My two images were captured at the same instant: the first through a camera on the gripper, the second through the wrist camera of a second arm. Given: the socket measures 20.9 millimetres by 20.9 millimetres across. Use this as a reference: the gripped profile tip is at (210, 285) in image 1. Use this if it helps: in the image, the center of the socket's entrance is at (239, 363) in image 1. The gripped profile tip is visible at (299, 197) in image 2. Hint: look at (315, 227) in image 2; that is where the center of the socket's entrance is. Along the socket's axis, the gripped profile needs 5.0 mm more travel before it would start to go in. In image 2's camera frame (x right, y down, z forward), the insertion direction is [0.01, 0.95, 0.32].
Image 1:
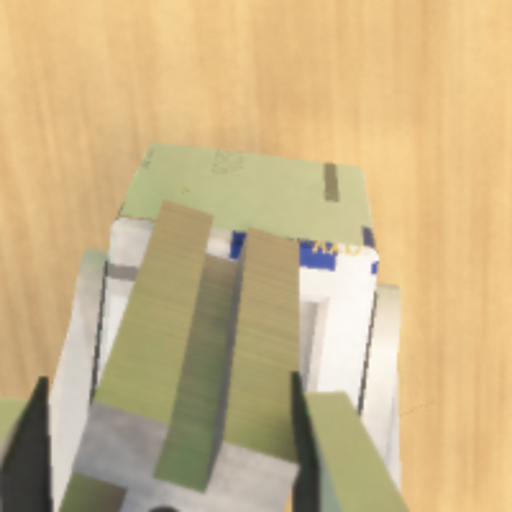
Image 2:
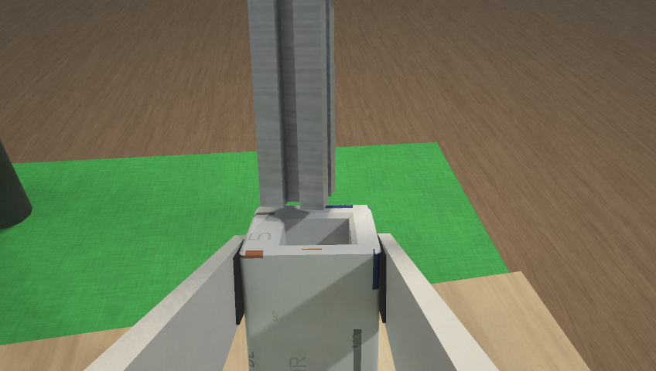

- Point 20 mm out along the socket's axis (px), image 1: (233, 416)
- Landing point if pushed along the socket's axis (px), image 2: (300, 211)
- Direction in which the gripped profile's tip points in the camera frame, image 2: [0.01, 0.95, 0.32]
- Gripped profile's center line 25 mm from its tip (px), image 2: (297, 121)
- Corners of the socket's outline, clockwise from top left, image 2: (284, 214), (348, 214), (352, 242), (278, 243)
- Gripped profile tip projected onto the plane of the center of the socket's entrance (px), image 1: (212, 274)

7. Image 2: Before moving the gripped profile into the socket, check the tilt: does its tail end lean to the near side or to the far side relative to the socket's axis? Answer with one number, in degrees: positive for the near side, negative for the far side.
0
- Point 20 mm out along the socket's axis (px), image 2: (314, 164)

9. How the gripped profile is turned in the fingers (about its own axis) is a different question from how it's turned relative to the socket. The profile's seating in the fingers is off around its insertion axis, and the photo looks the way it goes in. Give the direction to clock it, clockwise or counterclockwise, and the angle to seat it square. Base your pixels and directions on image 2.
counterclockwise, 19°
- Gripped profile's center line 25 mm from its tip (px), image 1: (198, 345)

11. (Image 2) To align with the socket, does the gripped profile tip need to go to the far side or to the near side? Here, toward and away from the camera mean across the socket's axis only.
Near side

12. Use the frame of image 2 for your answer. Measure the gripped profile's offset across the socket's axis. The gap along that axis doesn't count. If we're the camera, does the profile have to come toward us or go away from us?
toward us

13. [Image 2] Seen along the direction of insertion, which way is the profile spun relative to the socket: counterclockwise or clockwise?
It's spun clockwise.

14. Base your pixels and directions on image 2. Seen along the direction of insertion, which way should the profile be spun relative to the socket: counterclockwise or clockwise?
It should be spun counterclockwise.

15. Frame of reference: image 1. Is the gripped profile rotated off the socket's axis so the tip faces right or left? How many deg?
0 deg
